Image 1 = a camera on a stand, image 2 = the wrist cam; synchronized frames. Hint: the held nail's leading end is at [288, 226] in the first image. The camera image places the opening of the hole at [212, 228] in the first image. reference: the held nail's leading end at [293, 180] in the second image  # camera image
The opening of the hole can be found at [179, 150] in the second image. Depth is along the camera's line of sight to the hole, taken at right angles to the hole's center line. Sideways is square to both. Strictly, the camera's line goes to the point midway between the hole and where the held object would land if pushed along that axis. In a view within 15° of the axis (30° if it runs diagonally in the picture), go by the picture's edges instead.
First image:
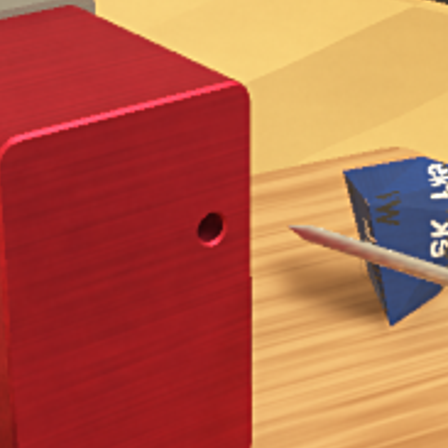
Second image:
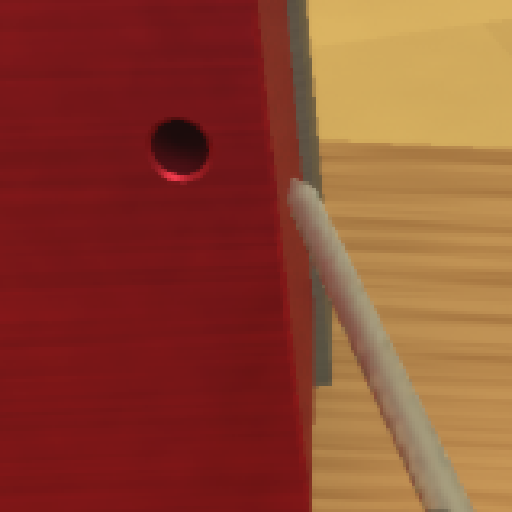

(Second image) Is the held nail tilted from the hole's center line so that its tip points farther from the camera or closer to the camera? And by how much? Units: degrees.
Farther, 4°
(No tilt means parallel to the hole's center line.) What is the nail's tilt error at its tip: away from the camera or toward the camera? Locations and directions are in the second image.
The tip is off by 4° away from the camera.
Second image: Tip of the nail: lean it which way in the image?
Right
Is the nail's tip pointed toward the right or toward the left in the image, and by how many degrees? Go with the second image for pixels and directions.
Toward the left, 11°
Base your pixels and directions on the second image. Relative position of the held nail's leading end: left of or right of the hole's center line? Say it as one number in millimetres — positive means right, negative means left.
11.9
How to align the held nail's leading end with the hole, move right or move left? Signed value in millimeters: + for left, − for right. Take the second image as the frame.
11.9
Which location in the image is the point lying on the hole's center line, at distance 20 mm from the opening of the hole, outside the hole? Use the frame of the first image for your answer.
[278, 265]
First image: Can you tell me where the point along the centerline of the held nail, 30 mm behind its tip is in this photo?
[415, 267]
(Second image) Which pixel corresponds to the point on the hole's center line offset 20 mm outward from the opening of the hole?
[162, 239]
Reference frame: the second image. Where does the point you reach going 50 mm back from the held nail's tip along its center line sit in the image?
[417, 444]
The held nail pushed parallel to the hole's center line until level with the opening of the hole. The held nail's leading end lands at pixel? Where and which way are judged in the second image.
[294, 147]
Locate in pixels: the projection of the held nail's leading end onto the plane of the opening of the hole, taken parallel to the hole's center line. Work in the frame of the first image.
[263, 213]
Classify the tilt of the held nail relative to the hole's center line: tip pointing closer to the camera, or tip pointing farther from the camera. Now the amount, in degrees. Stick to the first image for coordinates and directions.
Closer, 9°
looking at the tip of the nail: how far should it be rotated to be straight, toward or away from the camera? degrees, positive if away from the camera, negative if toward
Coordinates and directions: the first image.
+9°
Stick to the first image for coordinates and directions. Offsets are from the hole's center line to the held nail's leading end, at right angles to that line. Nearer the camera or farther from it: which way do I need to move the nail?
Nearer the camera.
